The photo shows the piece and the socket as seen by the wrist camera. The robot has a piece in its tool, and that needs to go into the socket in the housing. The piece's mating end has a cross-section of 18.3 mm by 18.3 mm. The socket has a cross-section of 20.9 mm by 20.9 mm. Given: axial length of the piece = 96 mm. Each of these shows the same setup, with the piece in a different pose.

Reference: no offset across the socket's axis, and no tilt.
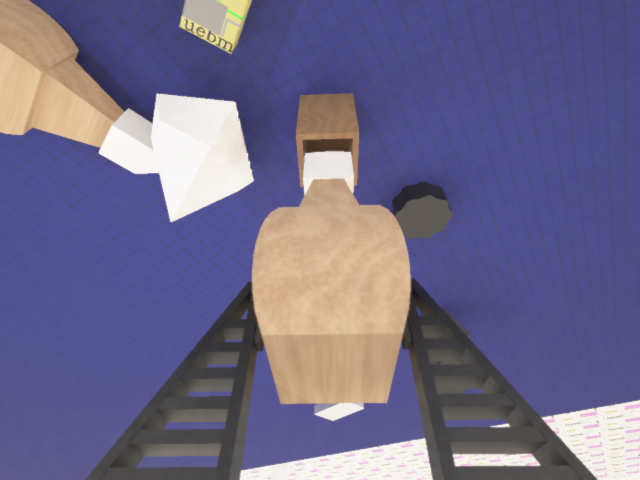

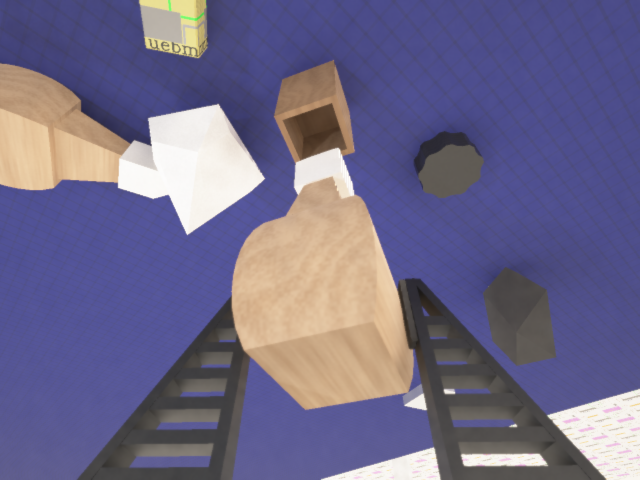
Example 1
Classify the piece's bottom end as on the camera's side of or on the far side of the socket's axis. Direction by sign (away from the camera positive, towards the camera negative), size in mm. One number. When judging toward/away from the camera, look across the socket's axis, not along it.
12.4

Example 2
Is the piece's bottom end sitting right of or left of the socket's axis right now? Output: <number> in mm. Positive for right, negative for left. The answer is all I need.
3.7

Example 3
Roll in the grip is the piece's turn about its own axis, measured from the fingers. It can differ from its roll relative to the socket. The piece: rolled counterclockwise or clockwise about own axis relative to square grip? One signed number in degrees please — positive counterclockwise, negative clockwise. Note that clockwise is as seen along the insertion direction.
18.7

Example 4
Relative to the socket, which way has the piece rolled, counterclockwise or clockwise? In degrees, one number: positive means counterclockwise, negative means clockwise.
1.4

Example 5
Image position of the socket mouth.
(315, 134)

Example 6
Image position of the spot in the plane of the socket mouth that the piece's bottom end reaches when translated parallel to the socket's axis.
(324, 161)

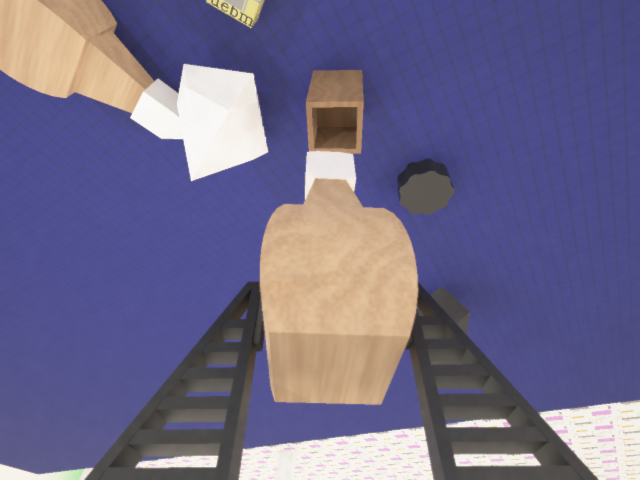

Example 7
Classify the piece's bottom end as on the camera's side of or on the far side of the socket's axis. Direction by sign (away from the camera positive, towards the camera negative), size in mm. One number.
3.7

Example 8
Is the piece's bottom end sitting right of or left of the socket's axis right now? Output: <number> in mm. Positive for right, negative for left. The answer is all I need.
-1.6

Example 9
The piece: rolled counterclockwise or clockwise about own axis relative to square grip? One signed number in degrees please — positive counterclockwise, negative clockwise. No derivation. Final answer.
-5.0

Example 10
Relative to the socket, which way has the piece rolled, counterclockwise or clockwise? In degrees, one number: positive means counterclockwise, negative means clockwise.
-5.0

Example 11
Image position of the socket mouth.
(334, 128)

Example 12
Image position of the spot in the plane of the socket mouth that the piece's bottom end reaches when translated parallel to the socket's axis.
(330, 135)

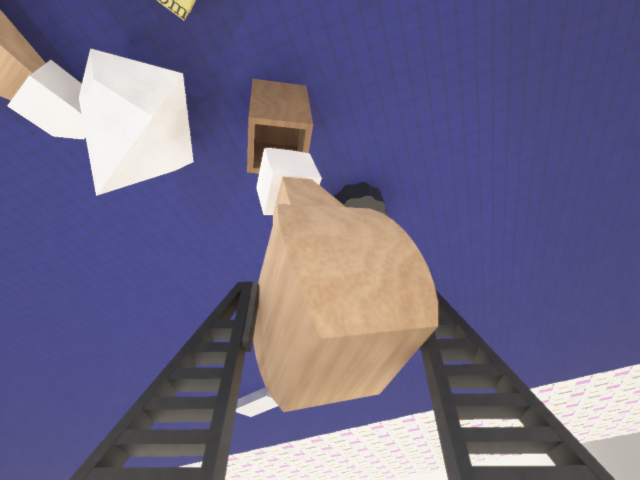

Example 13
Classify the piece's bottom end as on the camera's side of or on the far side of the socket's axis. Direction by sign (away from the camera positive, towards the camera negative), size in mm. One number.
2.0

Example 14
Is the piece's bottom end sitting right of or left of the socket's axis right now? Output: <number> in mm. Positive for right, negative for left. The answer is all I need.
-0.2

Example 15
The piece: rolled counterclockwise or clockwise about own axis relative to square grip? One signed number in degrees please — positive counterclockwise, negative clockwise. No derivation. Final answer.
-18.9

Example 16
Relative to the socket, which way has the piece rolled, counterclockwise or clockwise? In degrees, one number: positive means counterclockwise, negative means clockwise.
-7.0

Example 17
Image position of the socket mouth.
(278, 149)

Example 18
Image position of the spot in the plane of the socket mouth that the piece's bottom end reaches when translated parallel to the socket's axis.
(278, 153)

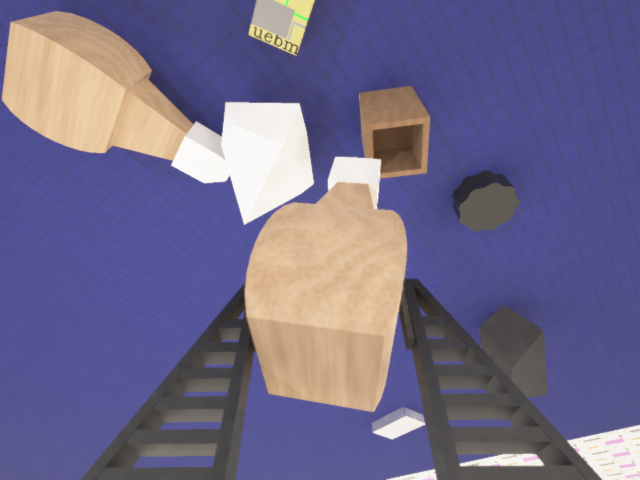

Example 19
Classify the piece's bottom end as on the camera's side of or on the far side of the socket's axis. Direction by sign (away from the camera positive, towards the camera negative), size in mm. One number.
1.0

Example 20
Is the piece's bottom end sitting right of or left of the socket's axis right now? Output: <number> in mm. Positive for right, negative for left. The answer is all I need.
-17.5

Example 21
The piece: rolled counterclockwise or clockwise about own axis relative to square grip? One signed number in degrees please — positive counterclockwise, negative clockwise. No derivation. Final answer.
0.1

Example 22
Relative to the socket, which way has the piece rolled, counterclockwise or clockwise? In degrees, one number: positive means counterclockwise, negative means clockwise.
-5.9

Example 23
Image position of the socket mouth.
(397, 150)

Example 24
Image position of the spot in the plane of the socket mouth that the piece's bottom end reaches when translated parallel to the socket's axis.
(358, 163)

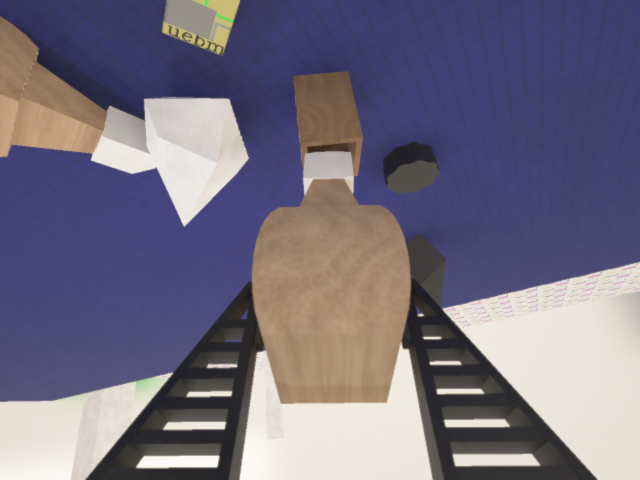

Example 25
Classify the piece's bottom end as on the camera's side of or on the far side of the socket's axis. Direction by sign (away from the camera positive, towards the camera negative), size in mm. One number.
-3.7

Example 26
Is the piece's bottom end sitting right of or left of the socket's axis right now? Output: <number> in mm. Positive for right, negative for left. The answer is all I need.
-1.5

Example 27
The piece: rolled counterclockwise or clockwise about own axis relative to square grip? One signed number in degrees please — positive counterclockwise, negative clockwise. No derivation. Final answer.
0.0

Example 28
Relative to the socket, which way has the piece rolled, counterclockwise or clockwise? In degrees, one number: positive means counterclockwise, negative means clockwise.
0.2

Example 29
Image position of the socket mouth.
(331, 160)

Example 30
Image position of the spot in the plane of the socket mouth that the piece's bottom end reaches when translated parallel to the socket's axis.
(327, 155)

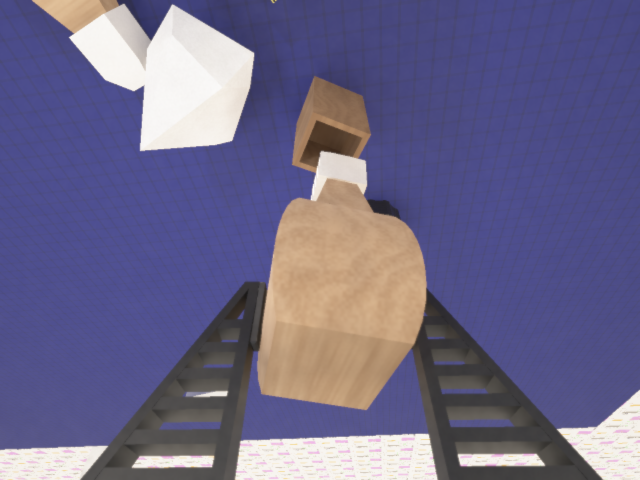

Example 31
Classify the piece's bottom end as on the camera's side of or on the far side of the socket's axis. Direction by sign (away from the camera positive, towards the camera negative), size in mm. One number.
5.5

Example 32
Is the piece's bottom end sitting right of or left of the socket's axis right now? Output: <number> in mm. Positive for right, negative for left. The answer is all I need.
3.4

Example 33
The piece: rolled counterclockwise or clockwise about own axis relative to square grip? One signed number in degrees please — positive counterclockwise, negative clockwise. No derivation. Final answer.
-13.4

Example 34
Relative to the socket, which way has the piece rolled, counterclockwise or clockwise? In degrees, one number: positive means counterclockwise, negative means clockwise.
10.6

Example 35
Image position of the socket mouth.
(330, 150)

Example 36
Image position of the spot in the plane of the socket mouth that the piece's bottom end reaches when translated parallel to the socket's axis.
(338, 160)

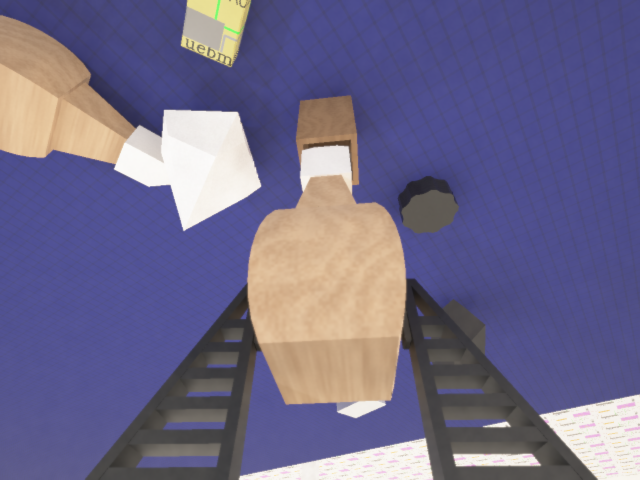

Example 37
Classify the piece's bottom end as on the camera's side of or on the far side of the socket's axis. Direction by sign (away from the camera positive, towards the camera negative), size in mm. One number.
-6.0

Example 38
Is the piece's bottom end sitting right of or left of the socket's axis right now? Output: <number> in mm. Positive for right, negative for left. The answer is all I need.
-1.0

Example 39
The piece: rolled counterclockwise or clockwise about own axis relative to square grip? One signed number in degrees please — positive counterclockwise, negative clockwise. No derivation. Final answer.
3.3

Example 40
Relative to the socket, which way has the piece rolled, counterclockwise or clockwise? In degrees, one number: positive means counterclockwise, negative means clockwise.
-1.0

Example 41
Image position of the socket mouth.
(328, 163)

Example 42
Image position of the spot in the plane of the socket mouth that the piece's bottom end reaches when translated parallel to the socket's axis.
(326, 151)
